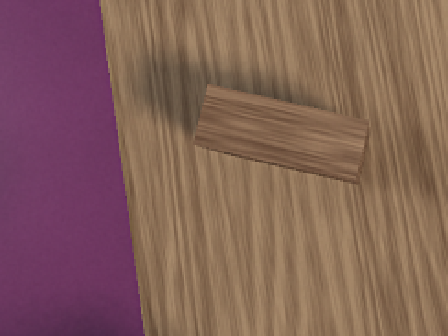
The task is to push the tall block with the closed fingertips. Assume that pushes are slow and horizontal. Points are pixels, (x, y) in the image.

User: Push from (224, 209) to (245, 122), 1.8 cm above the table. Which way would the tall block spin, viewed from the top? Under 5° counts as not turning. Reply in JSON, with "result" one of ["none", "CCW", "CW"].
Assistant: {"result": "CW"}
